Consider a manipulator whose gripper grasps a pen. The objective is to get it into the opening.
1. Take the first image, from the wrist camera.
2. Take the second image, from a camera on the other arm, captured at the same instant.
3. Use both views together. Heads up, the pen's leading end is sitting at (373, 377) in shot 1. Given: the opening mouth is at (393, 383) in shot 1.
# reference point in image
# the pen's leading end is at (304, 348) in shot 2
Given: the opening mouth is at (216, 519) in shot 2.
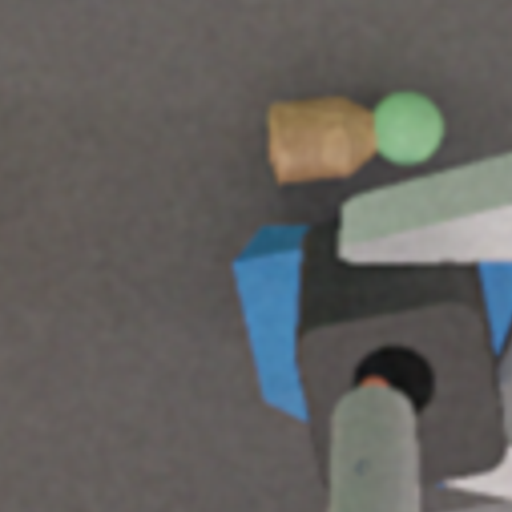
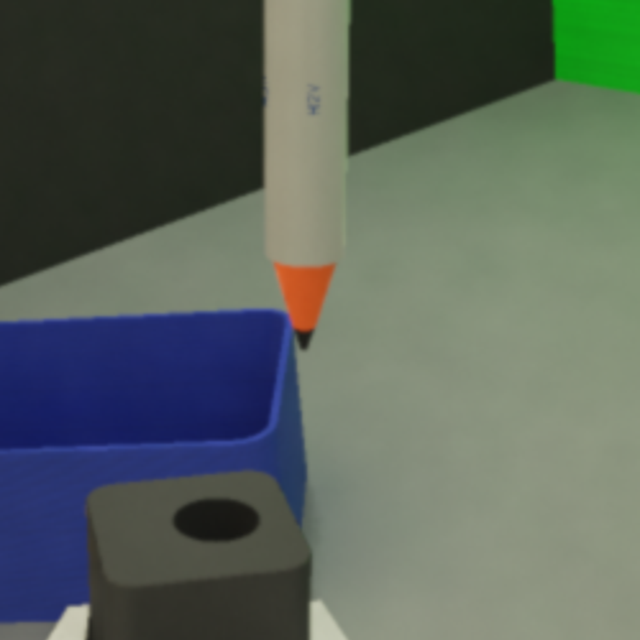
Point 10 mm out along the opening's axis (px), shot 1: (395, 421)
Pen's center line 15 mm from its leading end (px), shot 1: (373, 440)
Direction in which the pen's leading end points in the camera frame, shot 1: [-0.03, -0.27, 0.96]
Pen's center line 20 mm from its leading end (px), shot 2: (305, 174)
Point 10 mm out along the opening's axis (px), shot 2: (215, 438)
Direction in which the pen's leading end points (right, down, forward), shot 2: [0.01, 0.96, 0.29]
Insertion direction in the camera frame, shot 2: [0.01, 0.96, 0.29]
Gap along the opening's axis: 19.6 mm
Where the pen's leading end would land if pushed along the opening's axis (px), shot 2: (302, 508)
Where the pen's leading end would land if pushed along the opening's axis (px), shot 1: (372, 306)
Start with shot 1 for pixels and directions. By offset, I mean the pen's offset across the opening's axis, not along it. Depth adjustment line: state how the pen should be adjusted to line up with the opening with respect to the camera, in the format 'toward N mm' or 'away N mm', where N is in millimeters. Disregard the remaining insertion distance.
away 9.8 mm
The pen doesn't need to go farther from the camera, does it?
Yes, it does.
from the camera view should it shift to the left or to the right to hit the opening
to the right
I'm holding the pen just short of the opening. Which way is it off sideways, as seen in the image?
Left.
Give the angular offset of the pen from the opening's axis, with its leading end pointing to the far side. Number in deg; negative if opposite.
0.0
